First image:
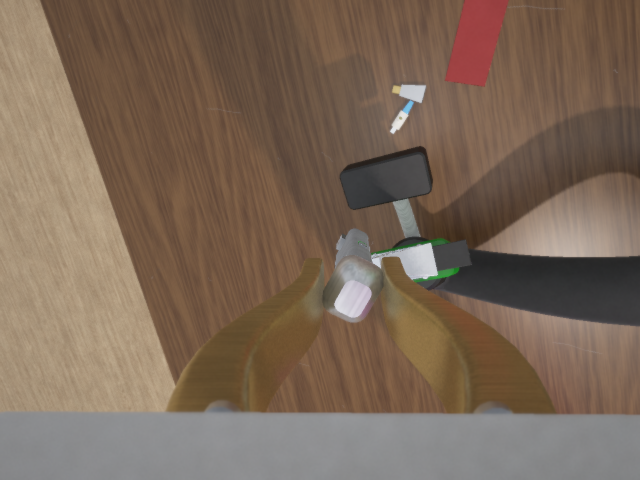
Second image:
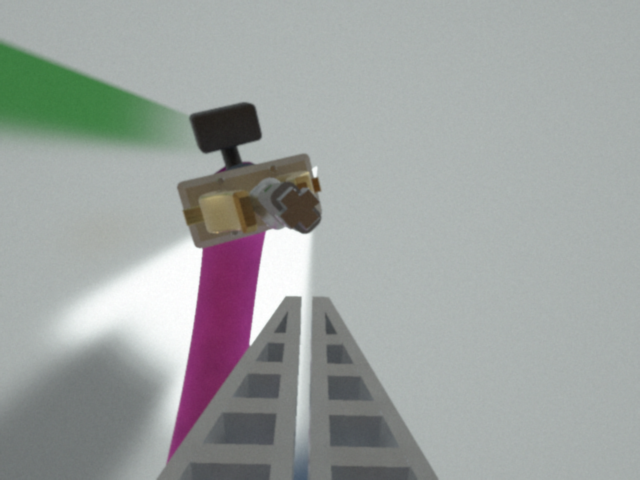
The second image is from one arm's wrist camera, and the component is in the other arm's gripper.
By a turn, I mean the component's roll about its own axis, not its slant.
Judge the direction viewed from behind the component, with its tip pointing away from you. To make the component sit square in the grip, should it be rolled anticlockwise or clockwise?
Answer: Anticlockwise
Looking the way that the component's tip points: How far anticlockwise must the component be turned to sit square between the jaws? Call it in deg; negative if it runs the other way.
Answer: 29
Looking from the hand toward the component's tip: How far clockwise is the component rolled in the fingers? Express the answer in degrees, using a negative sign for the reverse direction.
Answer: 29
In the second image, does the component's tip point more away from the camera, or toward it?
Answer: Toward
